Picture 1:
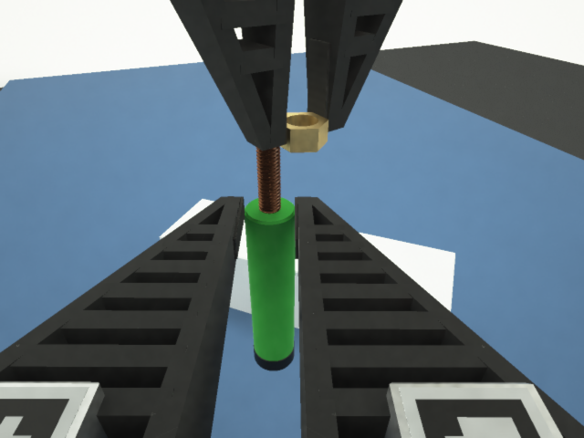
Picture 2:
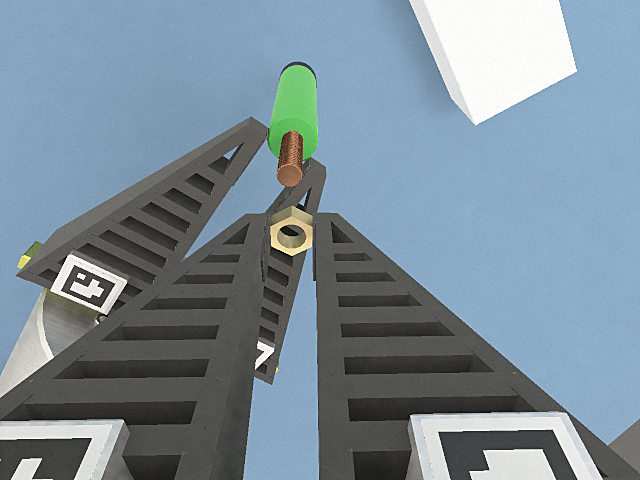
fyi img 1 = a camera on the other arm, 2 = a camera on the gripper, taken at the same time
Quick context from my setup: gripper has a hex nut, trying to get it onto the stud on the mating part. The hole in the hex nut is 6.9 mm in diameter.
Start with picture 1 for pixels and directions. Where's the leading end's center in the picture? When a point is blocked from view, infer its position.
(301, 143)

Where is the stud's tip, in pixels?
(267, 131)

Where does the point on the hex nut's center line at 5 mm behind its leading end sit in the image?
(301, 120)

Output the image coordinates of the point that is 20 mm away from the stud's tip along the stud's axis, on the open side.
(264, 38)

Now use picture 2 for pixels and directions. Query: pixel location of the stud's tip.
(289, 176)

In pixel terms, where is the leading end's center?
(292, 224)

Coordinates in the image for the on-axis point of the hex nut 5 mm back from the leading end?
(291, 236)

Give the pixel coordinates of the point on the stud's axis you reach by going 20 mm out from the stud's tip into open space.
(285, 223)

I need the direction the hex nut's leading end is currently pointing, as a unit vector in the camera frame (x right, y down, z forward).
[-0.02, -0.57, 0.82]

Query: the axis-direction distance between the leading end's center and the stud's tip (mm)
1

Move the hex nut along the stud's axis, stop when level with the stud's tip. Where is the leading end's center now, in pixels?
(292, 222)

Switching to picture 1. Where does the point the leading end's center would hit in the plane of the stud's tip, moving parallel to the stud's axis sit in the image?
(301, 148)

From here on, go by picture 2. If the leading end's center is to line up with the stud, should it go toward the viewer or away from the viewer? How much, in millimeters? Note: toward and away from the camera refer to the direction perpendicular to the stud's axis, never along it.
12 mm toward

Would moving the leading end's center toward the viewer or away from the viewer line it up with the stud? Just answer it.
toward

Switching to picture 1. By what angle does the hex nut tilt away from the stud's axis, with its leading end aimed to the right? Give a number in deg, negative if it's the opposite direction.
0
